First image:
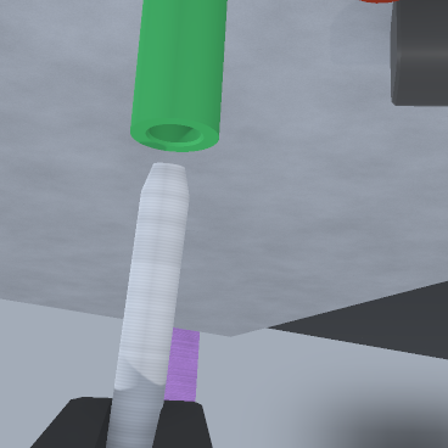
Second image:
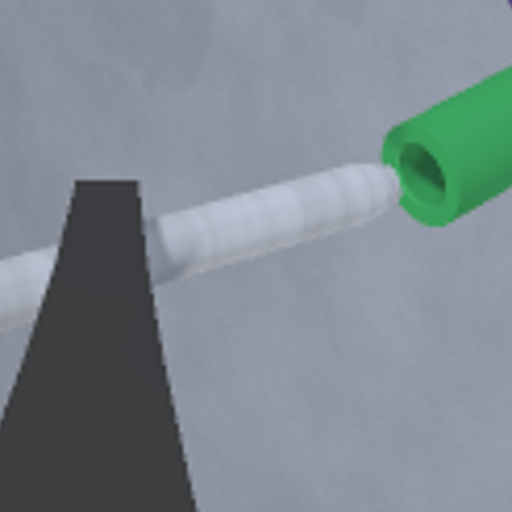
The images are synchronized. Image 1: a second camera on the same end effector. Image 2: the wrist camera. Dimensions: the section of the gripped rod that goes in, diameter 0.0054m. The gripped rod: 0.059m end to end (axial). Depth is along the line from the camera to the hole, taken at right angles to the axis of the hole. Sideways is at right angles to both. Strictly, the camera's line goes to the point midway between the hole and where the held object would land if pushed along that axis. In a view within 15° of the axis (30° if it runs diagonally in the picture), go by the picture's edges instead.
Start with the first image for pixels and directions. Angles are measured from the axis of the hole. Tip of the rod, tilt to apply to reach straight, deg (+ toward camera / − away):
-11°
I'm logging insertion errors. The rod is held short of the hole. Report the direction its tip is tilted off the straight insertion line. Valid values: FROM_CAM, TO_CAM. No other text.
TO_CAM
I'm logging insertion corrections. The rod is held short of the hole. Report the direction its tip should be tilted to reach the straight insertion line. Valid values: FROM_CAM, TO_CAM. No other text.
FROM_CAM
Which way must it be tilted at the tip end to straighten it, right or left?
left
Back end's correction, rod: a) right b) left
a
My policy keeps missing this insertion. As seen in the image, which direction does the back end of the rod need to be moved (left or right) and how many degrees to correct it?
Right, 3 degrees
